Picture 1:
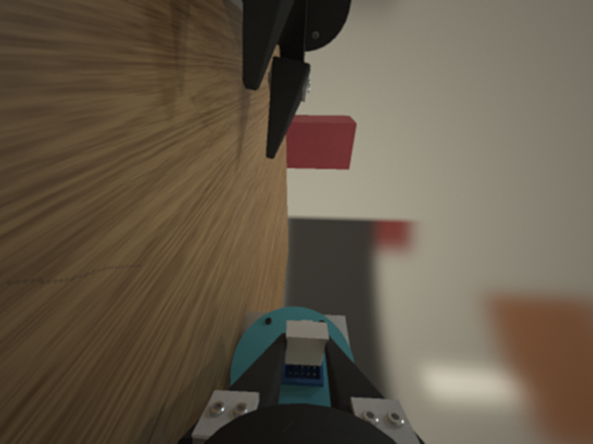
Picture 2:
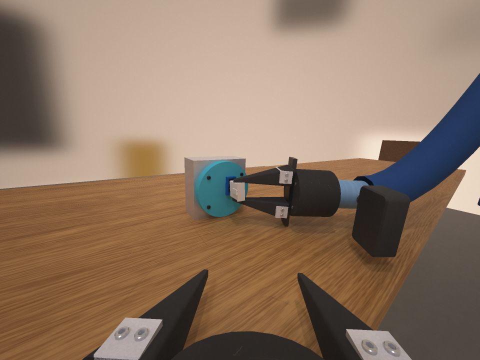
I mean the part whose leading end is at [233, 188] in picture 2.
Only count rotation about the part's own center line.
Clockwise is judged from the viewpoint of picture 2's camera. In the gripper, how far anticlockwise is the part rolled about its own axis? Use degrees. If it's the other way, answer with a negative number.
2.7
